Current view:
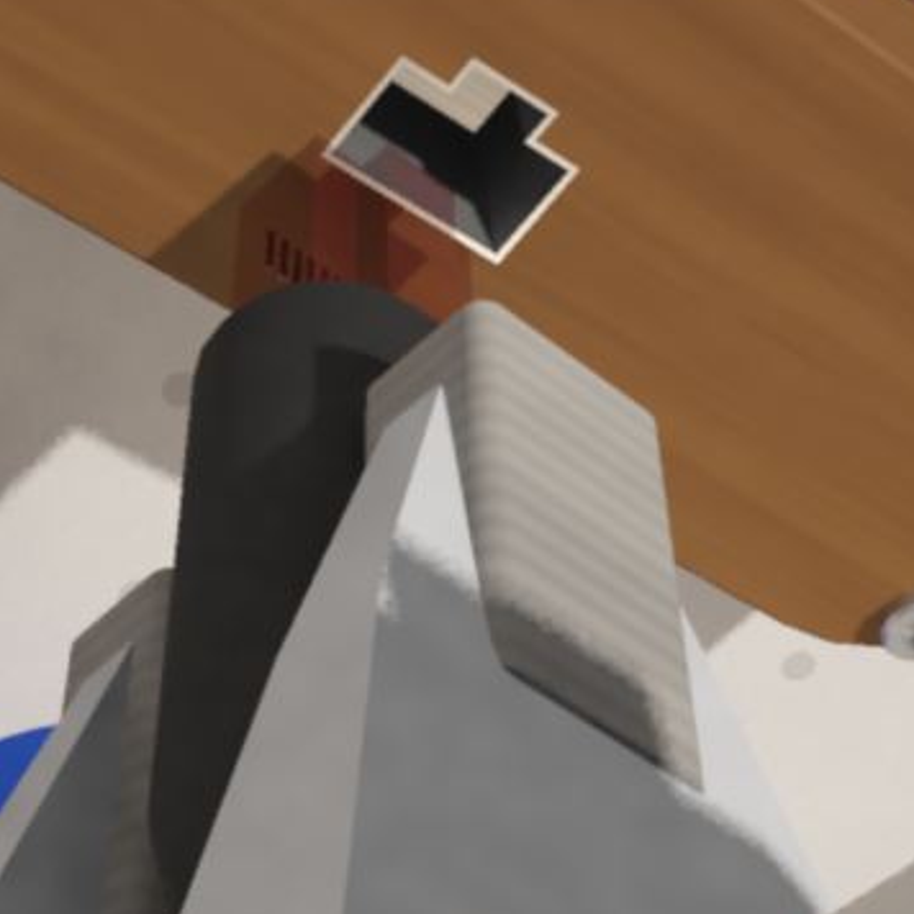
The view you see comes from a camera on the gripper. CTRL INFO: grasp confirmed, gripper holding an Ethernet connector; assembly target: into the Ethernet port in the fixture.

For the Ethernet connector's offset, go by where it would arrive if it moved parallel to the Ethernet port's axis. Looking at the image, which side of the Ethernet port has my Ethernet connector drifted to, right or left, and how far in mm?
Left, 5.8 mm

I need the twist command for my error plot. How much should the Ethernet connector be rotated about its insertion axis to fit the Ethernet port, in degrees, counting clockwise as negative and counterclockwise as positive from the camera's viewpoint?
5°

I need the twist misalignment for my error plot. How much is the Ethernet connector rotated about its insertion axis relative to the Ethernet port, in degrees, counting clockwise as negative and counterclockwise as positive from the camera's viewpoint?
-5°

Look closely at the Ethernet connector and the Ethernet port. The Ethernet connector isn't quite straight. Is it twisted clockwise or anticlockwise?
clockwise

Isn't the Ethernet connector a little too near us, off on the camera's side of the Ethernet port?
No

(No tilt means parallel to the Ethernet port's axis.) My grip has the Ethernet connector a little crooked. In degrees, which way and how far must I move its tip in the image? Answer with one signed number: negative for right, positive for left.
4°

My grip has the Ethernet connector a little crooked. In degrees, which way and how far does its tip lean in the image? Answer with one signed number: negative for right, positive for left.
-4°

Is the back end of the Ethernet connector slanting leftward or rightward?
It slants leftward.

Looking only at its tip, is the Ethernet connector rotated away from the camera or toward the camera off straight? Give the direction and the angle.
Toward the camera, 5°

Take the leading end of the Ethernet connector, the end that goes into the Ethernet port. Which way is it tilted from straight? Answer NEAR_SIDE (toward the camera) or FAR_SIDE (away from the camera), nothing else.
NEAR_SIDE

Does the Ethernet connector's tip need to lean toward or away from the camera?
It needs to lean away from the camera.
